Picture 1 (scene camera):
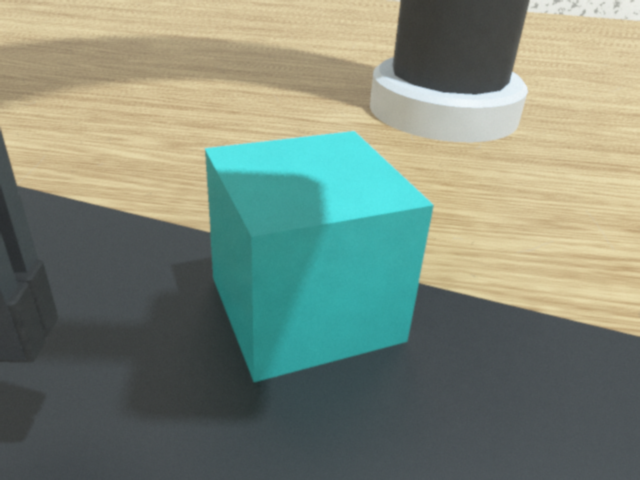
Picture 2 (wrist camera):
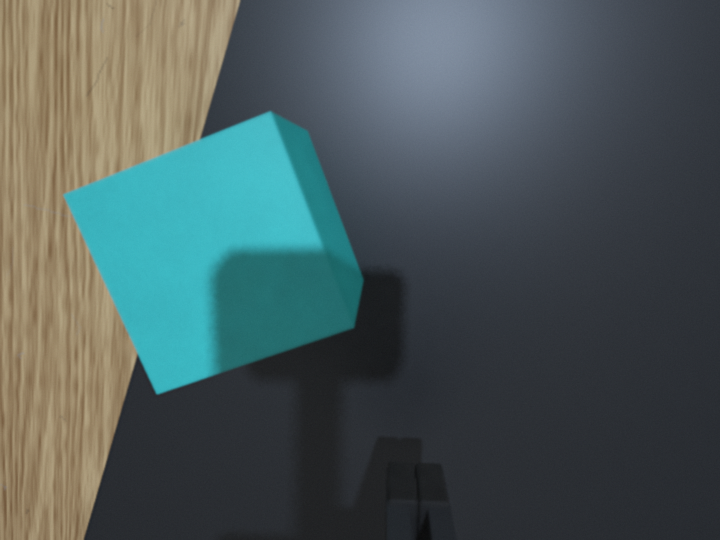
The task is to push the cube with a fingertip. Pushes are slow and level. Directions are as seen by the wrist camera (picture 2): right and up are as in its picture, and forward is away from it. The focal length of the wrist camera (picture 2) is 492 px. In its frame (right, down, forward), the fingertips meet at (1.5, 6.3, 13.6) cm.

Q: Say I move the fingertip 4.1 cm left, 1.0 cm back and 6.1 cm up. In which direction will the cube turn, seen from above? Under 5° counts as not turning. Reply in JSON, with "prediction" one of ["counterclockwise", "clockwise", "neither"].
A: {"prediction": "neither"}

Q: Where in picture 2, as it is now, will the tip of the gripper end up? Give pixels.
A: (258, 279)

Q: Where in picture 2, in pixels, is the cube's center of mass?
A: (242, 245)
